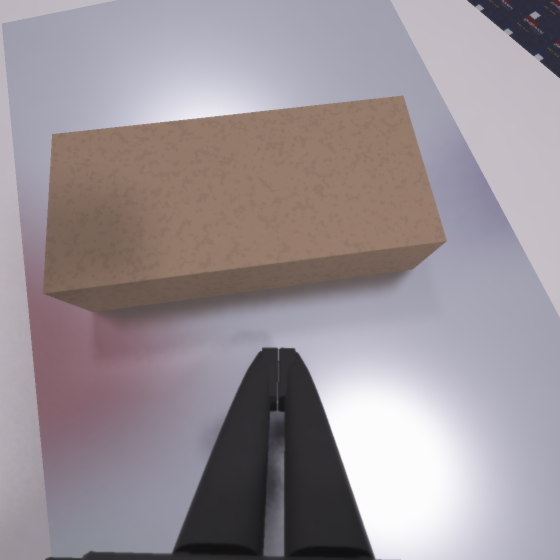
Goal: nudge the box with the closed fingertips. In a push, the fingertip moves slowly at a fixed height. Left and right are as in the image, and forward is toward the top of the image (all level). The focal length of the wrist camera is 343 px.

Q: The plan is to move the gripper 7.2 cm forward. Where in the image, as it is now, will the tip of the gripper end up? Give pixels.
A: (277, 204)

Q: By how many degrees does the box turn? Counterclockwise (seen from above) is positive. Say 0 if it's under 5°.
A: 14

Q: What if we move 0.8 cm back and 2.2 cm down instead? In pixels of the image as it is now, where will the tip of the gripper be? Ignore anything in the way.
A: (278, 375)

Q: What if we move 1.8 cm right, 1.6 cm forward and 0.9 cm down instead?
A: (318, 322)

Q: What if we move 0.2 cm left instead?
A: (273, 355)

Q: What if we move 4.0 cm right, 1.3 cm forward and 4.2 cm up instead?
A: (404, 305)

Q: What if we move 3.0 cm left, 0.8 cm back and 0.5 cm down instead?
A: (210, 374)
